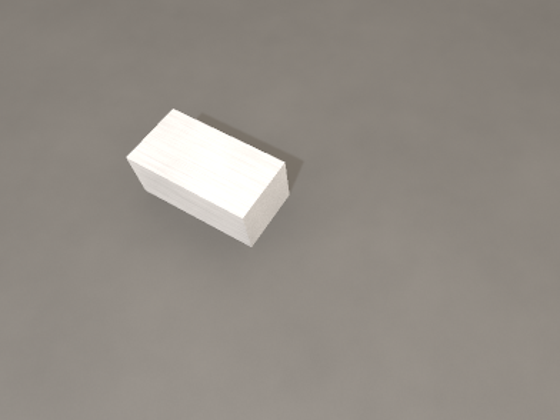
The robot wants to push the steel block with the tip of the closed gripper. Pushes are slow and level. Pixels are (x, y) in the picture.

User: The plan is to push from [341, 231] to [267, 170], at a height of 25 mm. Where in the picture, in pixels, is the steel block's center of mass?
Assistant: [211, 177]

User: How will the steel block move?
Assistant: It slides, and turns counterclockwise by about 15° (seen from above).
